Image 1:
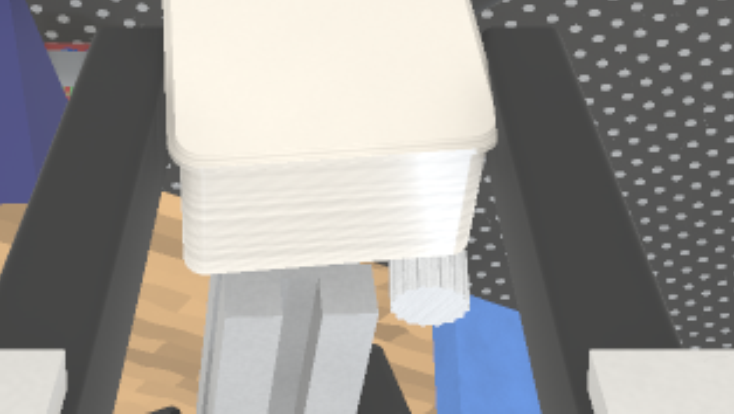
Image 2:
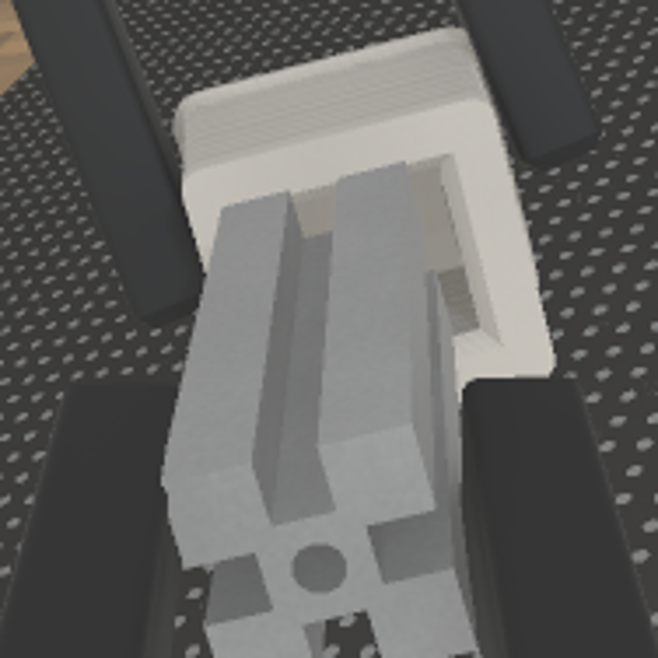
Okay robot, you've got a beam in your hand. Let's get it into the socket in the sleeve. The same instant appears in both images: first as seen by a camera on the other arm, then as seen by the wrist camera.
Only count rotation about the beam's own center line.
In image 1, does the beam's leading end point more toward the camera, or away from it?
toward
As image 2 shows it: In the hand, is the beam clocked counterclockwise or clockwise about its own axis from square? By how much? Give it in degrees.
counterclockwise, 14.8°
